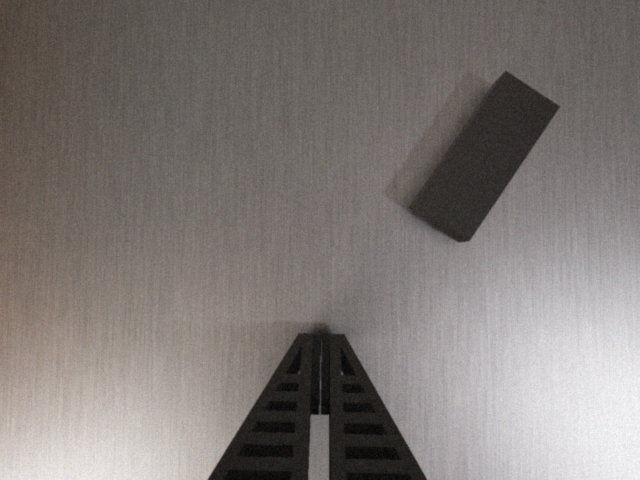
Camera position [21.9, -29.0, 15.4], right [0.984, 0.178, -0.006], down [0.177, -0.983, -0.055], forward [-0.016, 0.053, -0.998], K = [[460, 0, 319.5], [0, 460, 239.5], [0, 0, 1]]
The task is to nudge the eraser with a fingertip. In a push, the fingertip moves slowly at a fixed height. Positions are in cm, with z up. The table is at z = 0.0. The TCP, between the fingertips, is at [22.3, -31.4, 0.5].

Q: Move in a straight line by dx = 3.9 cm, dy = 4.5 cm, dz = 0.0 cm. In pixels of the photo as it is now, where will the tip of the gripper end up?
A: [462, 225]

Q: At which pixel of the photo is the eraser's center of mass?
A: [481, 158]

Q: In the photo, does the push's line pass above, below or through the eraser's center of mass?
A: Below it

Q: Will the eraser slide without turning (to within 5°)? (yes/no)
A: no

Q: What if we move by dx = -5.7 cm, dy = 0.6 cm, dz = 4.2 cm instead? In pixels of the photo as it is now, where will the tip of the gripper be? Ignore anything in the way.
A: [81, 299]

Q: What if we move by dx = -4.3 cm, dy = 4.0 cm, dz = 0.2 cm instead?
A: [213, 194]

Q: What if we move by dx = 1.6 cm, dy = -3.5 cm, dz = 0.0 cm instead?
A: [350, 459]
